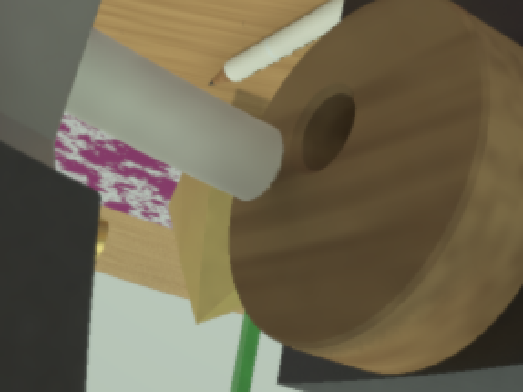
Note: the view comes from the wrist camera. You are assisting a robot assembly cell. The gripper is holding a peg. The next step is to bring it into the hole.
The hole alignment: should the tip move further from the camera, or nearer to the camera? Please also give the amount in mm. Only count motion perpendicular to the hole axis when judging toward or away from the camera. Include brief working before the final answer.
Tip at [262, 165], hole at [321, 128]
Gap along the axis ≈ 4.0 mm
Pushed straight in, it lands at [284, 176]
Its miss has a component of 12.1 px further from the camera
Scale that way ≈ 3.7 px/mm
Offset = 12.1 / 3.7 = 3.3 mm
Final answer: nearer, 3.3 mm
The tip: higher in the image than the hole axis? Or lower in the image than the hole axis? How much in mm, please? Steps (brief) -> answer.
Tip at [262, 165], hole at [321, 128]
Gap along the axis ≈ 4.0 mm
Pushed straight in, it lands at [284, 176]
Its miss has a component of 59.7 px toward the bottom of the picture
Scale that way ≈ 7.0 px/mm
Offset = 59.7 / 7.0 = 8.5 mm
Final answer: lower, 8.5 mm
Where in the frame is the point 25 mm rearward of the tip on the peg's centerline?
[107, 85]
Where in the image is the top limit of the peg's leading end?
[277, 134]
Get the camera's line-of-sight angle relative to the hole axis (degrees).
59°
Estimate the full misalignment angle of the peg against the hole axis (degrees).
1°
